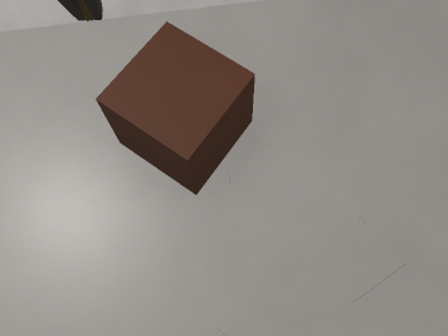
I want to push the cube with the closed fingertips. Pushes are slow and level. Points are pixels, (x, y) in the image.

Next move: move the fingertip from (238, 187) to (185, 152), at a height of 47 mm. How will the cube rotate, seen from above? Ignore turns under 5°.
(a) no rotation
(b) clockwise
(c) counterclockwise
b
